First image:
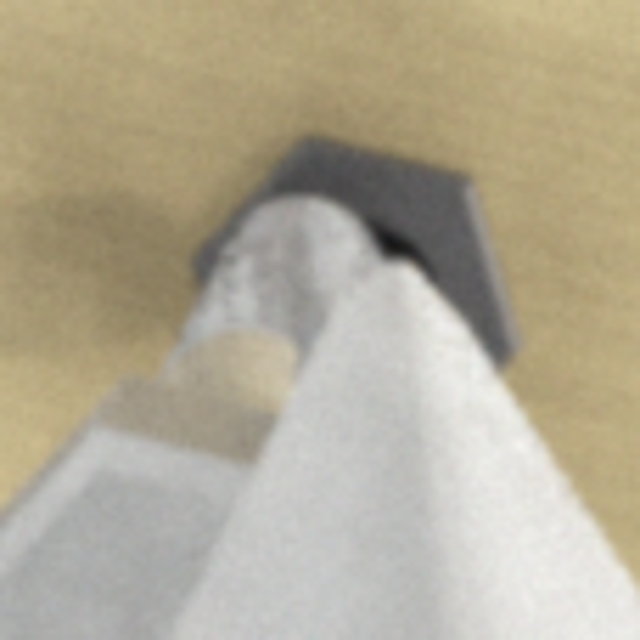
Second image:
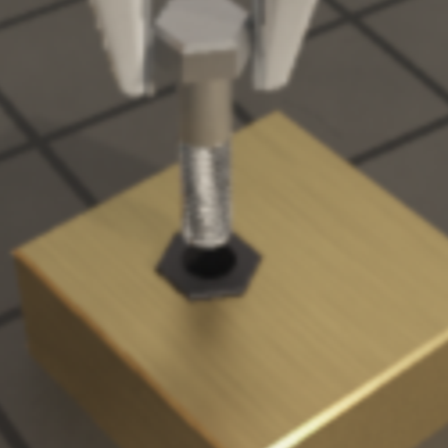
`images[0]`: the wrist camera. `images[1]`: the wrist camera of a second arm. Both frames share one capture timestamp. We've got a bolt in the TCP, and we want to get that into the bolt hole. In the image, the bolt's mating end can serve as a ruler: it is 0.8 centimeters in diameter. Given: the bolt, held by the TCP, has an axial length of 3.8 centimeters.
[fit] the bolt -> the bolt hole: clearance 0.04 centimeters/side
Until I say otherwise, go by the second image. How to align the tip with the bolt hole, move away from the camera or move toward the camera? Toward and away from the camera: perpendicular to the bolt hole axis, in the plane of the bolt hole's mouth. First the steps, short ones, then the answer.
The second image: tip at [206, 230], bolt hole at [209, 259]
The first image: tip at [302, 277], bolt hole at [354, 308]
Let g be the gap along the axis, d the offset away from the second image's camera, and s the offset to the right in the second image
s ≈ -0.4 mm
In the second image it looks 4.5 mm out along the axis: 0.71 g + 0.7 d = 4.5
In the first image it looks -0.8 mm out along the axis: 0.31 g - 0.6 d - 0.73 s = -0.8
Solving: g = 3.0 mm, d = 3.4 mm
So: toward
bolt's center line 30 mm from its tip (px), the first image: [201, 552]
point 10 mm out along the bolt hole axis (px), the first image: [338, 381]
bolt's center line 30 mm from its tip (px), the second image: [203, 69]
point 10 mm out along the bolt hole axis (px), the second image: [209, 211]
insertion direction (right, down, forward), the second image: [-0.01, 0.63, 0.77]
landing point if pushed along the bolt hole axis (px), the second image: [206, 244]
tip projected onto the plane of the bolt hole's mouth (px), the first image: [308, 258]
